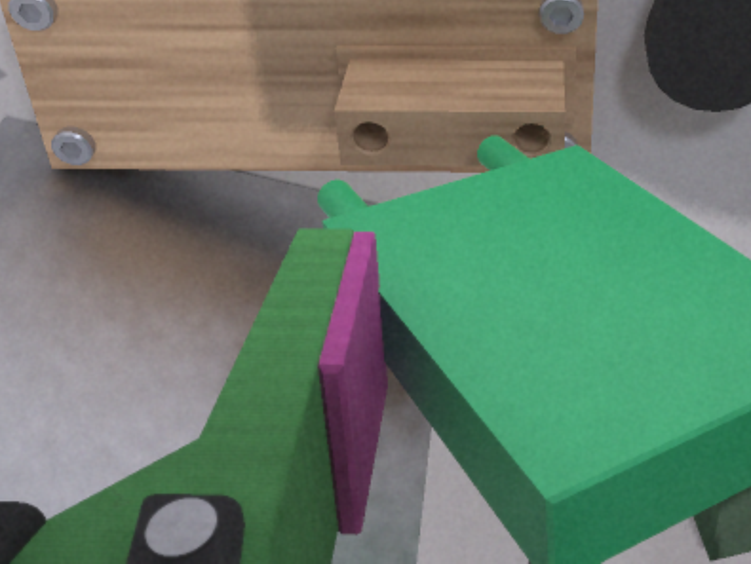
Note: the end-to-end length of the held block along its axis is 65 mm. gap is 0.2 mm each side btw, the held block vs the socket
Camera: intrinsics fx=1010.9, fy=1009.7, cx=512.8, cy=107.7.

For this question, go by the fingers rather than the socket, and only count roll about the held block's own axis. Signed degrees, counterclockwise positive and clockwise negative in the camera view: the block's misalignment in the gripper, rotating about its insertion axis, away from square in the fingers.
3°
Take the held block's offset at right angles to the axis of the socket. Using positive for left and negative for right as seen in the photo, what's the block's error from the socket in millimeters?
+4.4 mm
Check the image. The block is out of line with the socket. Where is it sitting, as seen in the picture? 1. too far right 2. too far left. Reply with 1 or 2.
2
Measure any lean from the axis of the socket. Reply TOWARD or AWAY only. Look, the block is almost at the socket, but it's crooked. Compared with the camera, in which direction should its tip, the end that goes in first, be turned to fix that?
TOWARD
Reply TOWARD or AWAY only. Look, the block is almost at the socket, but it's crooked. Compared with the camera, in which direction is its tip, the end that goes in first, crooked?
AWAY
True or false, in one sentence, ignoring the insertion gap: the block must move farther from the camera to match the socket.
True, it must move farther from the camera.
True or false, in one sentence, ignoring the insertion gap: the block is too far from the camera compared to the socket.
False, it is not too far from the camera.
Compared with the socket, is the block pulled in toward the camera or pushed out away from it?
Pulled in
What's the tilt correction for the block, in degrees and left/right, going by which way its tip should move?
28° right
